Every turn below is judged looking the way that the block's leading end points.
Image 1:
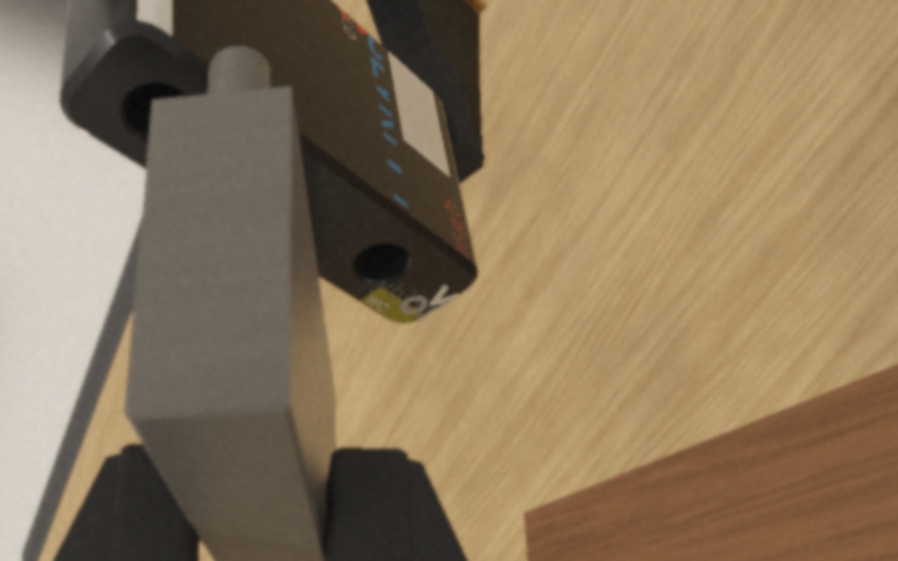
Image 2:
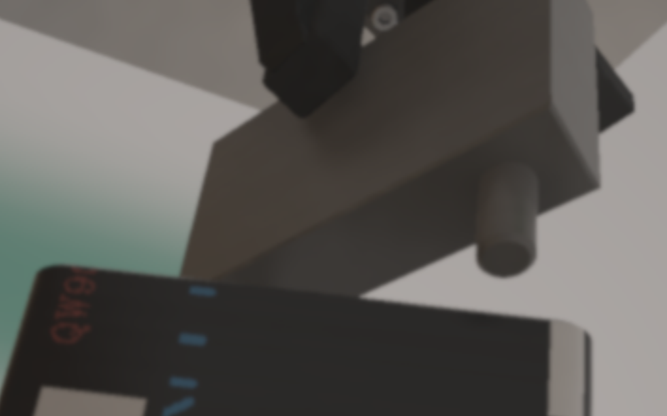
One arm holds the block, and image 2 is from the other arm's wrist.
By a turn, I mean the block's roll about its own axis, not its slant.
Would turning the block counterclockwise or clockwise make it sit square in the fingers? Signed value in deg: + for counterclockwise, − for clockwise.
-9
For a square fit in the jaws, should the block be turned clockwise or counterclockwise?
clockwise
